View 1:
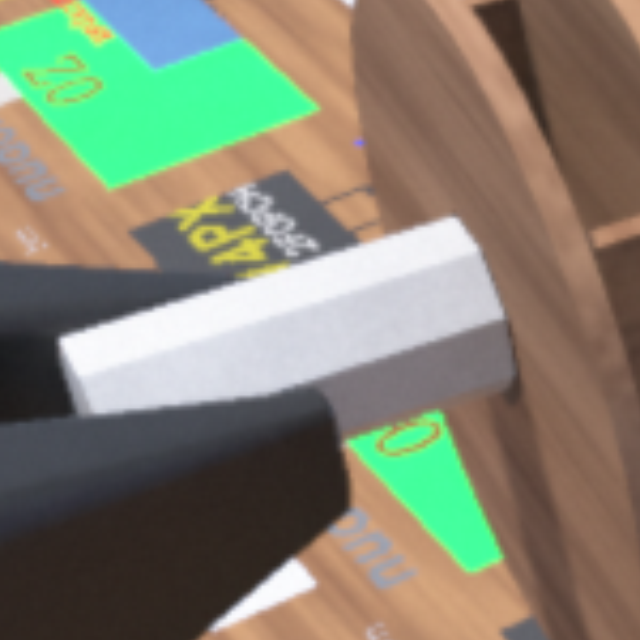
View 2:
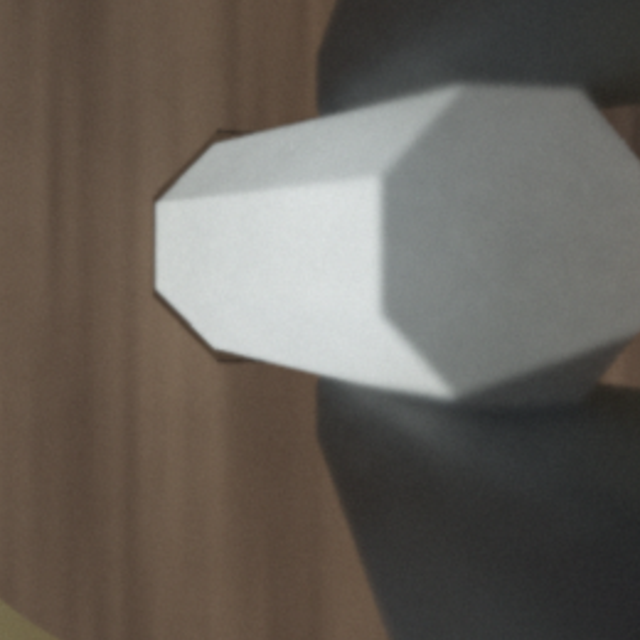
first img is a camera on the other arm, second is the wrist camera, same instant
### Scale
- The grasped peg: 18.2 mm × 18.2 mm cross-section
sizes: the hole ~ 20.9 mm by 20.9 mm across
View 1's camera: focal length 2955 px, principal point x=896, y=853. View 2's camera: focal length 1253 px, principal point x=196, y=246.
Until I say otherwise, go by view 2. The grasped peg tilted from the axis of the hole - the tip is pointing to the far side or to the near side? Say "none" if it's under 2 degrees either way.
none

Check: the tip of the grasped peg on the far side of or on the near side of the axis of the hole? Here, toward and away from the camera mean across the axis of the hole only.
near side

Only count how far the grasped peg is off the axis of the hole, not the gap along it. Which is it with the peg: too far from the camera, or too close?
Too close to the camera, 1.0 mm.
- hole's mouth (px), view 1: x=483, y=311
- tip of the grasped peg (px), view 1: x=480, y=304
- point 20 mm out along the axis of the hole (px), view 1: x=309, y=367
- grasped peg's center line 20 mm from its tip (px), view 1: x=306, y=360
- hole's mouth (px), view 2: x=263, y=246
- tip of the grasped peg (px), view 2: x=253, y=245
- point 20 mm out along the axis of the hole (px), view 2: x=358, y=246
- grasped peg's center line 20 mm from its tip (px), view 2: x=347, y=246
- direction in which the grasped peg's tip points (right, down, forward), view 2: [-0.31, 0.00, 0.95]
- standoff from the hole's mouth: 0.2 mm
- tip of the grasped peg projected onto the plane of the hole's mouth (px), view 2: x=252, y=245
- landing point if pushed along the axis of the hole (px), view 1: x=481, y=303
